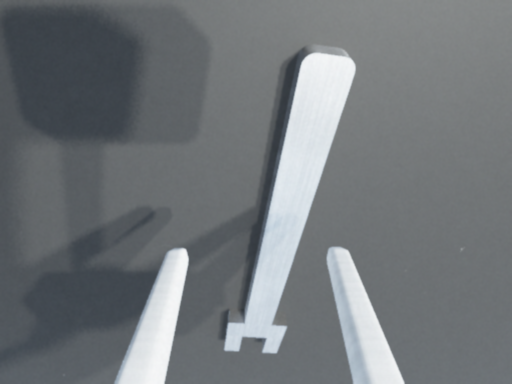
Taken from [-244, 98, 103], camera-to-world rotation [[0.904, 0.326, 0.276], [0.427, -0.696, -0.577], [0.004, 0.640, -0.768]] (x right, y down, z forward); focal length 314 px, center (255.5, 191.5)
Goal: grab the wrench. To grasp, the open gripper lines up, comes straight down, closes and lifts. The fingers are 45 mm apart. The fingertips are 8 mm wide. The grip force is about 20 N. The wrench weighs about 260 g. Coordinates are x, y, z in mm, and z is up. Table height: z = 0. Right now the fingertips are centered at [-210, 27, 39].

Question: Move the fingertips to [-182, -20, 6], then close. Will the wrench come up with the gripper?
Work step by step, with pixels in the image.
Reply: Open fingertips: [221, 270] and [310, 270]
Their height above the table: 6 mm
Way in: clear.
The fingers overlap it by 4 mm from their tips.
Width at the pads: 16 mm
Once gripped, the pads press on it about 5° from head-on.
Weight: about 260 g
Center of mass: [271, 266], 2 mm horizontally from the middle of where it's gripped
The pads can hold that.
Answer: Yes
